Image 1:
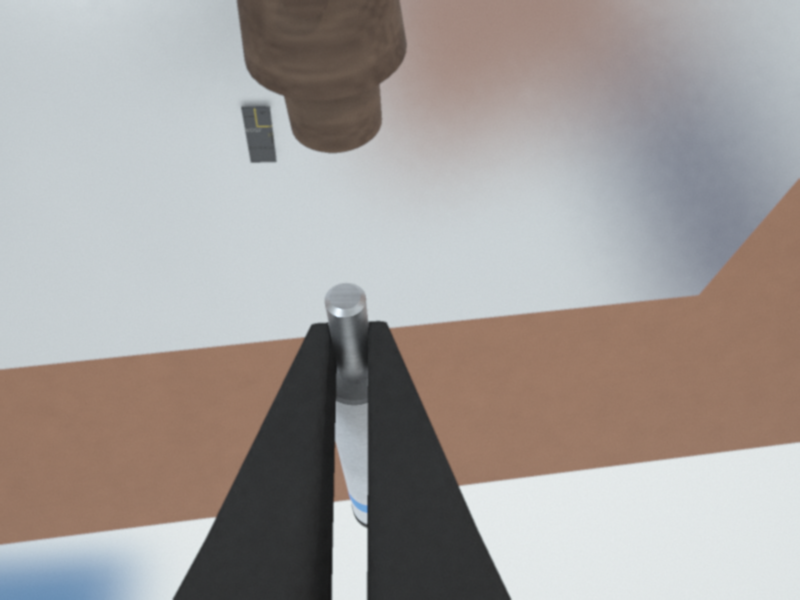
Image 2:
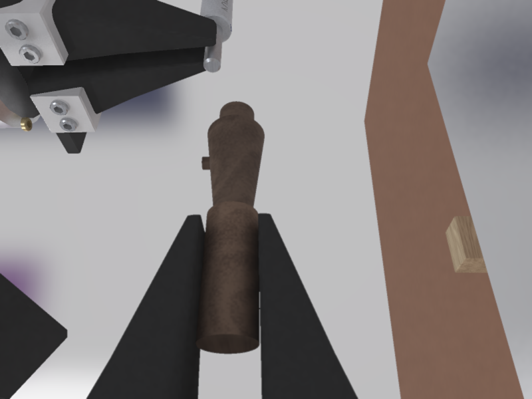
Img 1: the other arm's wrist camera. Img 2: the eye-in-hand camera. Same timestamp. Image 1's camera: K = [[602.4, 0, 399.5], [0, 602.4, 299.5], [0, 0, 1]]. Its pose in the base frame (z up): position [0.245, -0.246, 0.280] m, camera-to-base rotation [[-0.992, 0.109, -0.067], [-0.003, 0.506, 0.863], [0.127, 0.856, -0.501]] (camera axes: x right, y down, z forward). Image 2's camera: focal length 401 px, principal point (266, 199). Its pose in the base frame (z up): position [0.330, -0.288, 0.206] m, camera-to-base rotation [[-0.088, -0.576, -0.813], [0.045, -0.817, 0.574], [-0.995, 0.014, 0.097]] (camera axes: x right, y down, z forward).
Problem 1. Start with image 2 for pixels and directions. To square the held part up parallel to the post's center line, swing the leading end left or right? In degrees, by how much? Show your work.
Leading end at (237, 114)
50 mm back along its center line: (231, 258)
If it were straight, that would be at (233, 261)
The difference has a component of 2.6 px left
At about 4.28 px/mm, that's 2.6 / 4.28 = 0.6 mm
Its back end leans asin(0.6 / 50) = 1° that way, so its leading end points right
Final answer: 1° left

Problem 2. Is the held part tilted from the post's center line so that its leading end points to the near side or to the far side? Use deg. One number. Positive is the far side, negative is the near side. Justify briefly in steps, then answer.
If it were straight, the held part would be seen about 43° from end-on
It's seen about 41° from end-on
Its back end leans 43 - 41 = 2° to the near side, so its leading end points to the far side
Final answer: 2
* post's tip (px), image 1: (344, 296)
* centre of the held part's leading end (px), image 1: (336, 123)
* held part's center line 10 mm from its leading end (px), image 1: (325, 45)
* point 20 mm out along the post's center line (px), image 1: (330, 194)
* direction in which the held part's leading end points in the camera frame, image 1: [0.03, 0.56, 0.83]
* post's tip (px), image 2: (211, 66)
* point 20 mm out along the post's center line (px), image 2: (208, 107)
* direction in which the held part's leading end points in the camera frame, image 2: [-0.02, -0.80, 0.60]
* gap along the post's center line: 22.6 mm
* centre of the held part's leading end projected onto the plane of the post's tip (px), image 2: (238, 68)
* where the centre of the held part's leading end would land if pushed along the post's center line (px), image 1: (351, 247)
